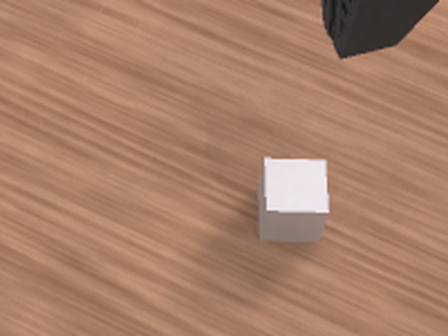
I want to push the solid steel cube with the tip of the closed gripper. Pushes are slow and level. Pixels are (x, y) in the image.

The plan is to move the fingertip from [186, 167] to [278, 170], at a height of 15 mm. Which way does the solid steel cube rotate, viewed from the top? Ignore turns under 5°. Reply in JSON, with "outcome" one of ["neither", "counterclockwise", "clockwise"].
{"outcome": "clockwise"}

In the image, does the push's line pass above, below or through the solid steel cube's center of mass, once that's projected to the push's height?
Above it

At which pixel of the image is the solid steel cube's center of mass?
[292, 200]

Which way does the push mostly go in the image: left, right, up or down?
right
